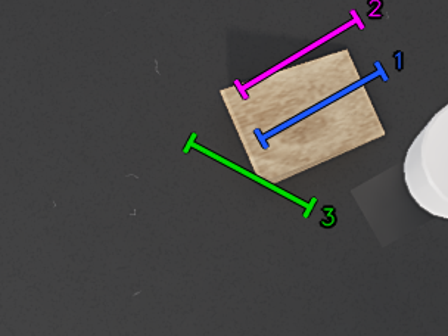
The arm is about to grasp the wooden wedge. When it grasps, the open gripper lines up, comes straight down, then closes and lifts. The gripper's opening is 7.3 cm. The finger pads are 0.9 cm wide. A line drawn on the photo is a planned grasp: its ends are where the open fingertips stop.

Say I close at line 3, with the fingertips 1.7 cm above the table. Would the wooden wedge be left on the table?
Yes
